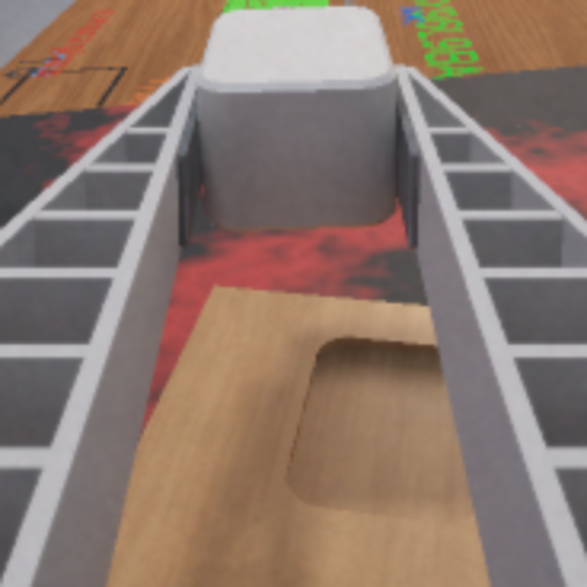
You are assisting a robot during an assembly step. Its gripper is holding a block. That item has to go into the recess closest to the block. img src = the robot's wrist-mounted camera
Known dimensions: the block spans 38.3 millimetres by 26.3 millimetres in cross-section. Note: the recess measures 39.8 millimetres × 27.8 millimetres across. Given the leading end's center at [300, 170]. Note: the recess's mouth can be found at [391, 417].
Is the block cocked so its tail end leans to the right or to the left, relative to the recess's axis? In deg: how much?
Left, 2°

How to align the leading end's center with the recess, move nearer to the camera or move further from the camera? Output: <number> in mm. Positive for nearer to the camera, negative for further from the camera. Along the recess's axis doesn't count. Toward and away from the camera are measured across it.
+1.4

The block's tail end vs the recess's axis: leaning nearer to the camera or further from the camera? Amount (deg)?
0°

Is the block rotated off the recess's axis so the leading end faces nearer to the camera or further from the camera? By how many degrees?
0°

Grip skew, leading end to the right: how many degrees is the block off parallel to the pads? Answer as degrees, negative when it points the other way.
+2

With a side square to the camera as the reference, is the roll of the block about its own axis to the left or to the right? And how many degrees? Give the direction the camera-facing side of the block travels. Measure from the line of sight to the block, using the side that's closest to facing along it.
Left, 1°

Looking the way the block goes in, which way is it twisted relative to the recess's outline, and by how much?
Counterclockwise, 10°

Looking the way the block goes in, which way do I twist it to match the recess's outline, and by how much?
Clockwise, 10°
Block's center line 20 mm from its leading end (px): [296, 41]
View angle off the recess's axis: 53°
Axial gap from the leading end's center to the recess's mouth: 39.7 mm
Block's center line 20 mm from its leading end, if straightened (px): [300, 42]
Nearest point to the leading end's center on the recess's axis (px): [396, 177]
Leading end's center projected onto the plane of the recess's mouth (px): [300, 408]
